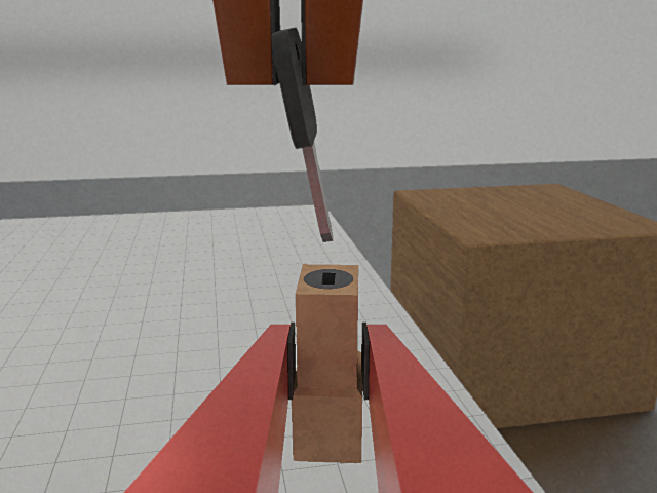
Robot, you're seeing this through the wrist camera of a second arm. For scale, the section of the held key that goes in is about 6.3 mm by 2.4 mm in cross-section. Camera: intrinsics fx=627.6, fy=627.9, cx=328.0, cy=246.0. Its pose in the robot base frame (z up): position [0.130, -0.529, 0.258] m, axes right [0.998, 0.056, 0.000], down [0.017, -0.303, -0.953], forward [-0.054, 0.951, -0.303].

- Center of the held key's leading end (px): (328, 240)
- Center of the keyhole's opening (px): (328, 278)
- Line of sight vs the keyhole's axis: 67°
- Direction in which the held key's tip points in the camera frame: [0.19, 0.92, 0.35]
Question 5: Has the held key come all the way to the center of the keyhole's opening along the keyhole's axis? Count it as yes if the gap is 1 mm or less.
No
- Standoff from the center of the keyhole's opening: 10.6 mm
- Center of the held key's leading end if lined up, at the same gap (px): (328, 237)
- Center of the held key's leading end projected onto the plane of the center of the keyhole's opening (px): (328, 281)
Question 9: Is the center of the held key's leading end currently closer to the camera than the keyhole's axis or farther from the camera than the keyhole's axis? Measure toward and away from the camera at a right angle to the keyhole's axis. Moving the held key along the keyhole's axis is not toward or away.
Closer
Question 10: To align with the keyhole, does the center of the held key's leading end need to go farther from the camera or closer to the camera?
Farther
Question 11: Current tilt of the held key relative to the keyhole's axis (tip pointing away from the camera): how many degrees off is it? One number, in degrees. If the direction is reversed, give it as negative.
1
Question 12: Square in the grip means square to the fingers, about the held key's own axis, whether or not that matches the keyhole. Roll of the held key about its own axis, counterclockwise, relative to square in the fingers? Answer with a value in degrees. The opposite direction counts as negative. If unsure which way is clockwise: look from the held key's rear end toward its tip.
0
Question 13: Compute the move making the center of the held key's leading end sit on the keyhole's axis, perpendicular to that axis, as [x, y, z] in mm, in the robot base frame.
[-0.1, 1.8, 0.1]
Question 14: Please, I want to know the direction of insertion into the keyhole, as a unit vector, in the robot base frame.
[0.00, 0.05, -1.00]
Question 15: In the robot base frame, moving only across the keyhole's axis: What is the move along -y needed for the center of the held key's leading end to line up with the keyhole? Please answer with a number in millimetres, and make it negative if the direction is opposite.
-1.8
